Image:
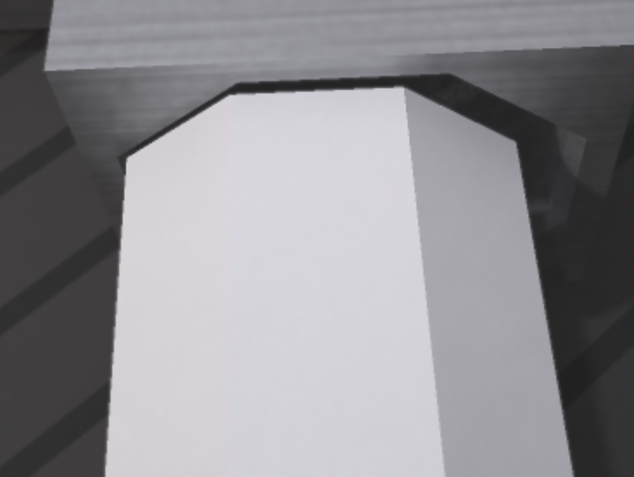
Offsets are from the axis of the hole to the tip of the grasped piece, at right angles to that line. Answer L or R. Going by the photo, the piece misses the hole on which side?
L

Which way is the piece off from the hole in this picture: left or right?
left

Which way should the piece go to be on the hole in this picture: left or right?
right

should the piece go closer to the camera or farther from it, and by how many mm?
farther from the camera, 2 mm
